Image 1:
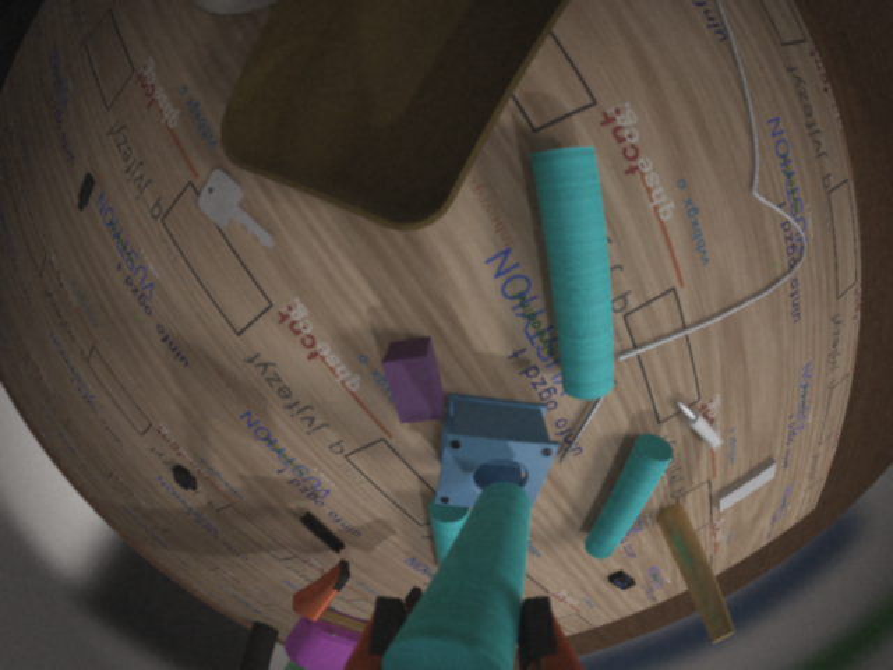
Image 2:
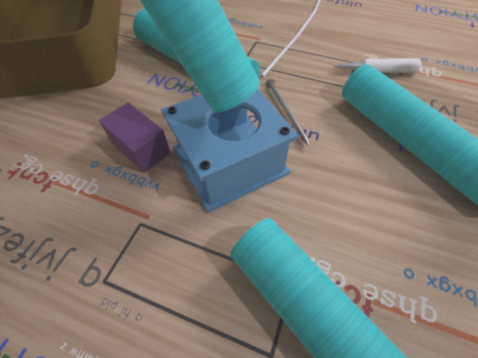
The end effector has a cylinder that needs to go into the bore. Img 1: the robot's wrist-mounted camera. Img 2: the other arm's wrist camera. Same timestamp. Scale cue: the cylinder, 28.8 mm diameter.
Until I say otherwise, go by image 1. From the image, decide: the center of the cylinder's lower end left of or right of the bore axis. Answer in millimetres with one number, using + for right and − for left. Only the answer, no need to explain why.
+1
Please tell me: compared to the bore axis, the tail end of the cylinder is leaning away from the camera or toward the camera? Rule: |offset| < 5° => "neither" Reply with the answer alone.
Toward
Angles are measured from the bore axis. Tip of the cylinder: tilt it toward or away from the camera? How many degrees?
Toward, 33°
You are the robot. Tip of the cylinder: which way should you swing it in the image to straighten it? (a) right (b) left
b
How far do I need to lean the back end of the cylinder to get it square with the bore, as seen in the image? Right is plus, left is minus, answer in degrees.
8°
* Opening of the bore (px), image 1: (499, 479)
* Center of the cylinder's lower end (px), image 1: (503, 506)
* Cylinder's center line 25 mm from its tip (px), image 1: (498, 525)
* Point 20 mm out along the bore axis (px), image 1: (502, 507)
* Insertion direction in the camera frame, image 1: [0.00, -0.44, 0.90]
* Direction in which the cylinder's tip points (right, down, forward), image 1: [0.21, 0.09, 0.97]
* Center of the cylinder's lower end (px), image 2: (235, 95)
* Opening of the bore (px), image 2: (233, 119)
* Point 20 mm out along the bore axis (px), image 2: (231, 91)
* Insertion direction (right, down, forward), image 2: [0.01, 0.56, 0.83]
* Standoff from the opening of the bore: 18 mm
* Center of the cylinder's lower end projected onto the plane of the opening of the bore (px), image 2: (236, 120)
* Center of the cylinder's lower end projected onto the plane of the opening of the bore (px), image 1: (500, 481)
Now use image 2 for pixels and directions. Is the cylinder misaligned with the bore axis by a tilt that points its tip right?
Yes
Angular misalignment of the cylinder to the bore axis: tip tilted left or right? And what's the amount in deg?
Right, 28°
